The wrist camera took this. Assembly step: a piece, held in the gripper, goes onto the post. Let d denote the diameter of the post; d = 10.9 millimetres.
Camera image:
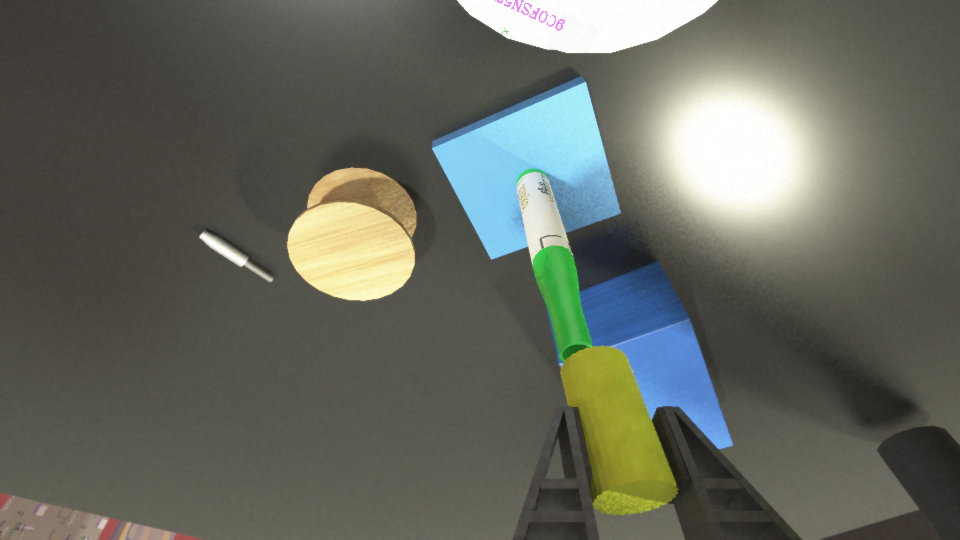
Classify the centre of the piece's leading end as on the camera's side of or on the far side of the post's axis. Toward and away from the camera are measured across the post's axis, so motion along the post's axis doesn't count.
Camera's side
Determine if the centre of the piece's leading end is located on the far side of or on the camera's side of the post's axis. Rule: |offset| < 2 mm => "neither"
Camera's side
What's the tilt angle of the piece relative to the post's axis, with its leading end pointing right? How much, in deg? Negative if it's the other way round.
-1.2
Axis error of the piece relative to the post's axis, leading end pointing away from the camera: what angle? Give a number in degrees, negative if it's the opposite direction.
-2.1
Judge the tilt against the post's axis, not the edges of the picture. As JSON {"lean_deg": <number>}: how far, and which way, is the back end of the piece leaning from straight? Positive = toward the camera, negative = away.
{"lean_deg": -2.1}
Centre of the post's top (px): (576, 353)
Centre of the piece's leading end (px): (593, 367)
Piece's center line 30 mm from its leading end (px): (633, 494)
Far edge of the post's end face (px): (579, 364)
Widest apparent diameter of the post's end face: 36 px
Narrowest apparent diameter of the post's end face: 22 px
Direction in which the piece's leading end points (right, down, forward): [-0.06, -0.67, 0.74]
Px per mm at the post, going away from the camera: 2.0
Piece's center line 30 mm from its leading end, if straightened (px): (629, 492)
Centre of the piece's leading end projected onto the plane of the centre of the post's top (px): (575, 305)
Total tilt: 2.5°
